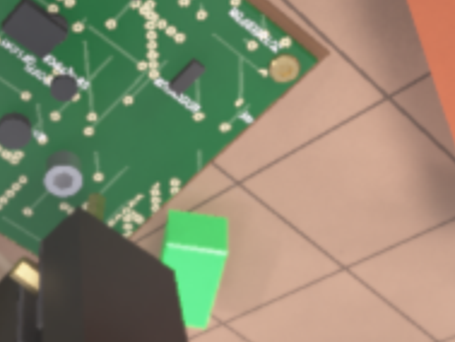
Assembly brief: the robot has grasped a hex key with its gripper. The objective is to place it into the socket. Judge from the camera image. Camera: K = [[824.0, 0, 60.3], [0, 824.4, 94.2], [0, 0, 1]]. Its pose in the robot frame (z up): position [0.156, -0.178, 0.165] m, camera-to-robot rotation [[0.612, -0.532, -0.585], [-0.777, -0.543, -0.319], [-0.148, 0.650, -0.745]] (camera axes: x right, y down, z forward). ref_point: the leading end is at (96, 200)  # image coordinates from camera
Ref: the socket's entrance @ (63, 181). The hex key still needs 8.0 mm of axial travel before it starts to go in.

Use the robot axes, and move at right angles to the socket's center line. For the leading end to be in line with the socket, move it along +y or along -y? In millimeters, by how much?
5.0 mm +y
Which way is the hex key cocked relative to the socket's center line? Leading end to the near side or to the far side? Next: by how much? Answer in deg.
Unclear from this view: probably between 5.0 deg to the far side and 35.0 deg to the far side. A closer look or another angle would help.
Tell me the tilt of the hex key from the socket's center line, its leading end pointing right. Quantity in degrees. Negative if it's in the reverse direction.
+6.4
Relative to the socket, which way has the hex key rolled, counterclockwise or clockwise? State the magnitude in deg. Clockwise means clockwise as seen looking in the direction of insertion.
Can't tell exactly from this view: probably between 6.0 deg clockwise and 32.0 deg counterclockwise. A closer look or another angle would help.
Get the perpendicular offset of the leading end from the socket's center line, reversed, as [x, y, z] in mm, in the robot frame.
[-4.8, 5.0, 1.2]
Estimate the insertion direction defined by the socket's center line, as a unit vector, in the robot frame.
[-0.25, 0.00, -0.97]
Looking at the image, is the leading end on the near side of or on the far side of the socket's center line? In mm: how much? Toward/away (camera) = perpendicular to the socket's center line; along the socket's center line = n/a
0.4 mm to the near side
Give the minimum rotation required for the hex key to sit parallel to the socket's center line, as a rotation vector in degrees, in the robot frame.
[10, -2, -3]
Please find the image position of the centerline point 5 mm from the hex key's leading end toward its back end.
(94, 211)
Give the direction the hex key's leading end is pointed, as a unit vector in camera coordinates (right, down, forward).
[0.11, -0.37, 0.92]
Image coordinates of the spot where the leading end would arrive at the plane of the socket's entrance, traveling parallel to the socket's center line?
(95, 178)
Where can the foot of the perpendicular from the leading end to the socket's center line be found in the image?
(63, 203)
